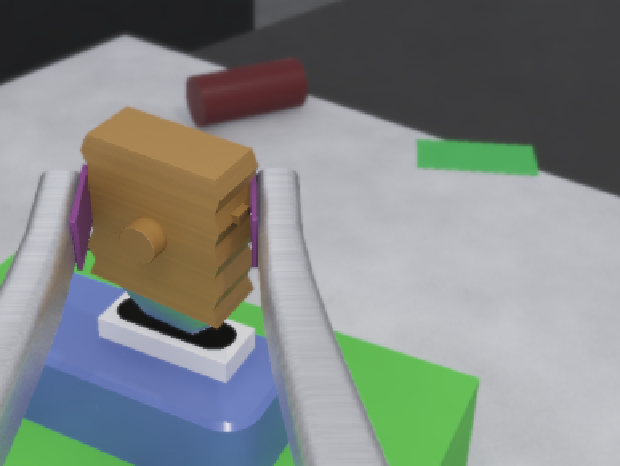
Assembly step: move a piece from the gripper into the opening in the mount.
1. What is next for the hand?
Tilt the piece's top 4° away from the camera, pivoting on its leading end. Twist it 3° counterclockwise, as seen from its top. Shift the piece 11 mm away from the camera. Then guide it straight in.
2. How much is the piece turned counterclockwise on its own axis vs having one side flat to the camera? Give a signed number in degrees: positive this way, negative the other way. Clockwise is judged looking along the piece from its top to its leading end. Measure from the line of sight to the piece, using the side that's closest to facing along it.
-35
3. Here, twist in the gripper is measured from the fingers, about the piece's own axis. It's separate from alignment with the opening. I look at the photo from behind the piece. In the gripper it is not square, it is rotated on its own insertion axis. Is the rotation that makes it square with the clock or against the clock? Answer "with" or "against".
against
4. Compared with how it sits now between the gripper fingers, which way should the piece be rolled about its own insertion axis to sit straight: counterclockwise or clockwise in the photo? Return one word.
counterclockwise
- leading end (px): [172, 319]
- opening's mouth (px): [175, 321]
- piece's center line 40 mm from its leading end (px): [168, 147]
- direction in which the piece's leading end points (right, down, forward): [-0.03, 0.85, 0.53]
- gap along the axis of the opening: 9 mm
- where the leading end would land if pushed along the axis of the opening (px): [173, 355]
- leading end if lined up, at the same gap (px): [173, 286]
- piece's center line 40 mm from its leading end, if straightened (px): [163, 140]
